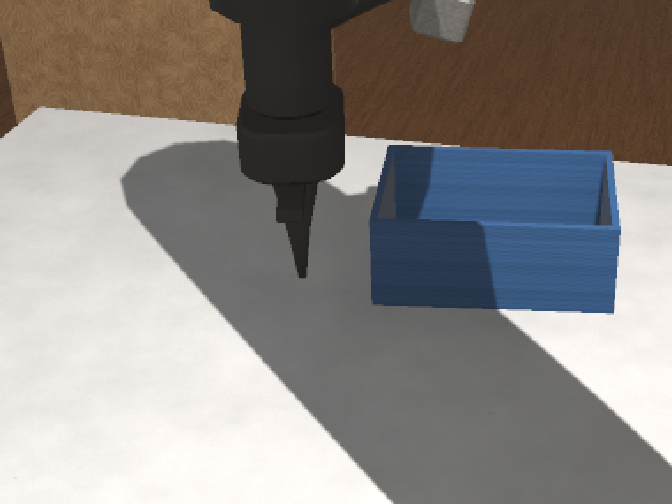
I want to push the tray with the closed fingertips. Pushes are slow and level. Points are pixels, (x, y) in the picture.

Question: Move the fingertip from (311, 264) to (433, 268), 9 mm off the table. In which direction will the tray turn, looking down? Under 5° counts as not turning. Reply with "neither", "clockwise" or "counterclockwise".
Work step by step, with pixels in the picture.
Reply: In the picture, it goes mostly right.
The center of mass is at (496, 235). Projected to the push's height, it's at (495, 250).
The push's line passes below the center of mass.
Pushing right, below the center of mass, turns it counterclockwise.
Answer: counterclockwise
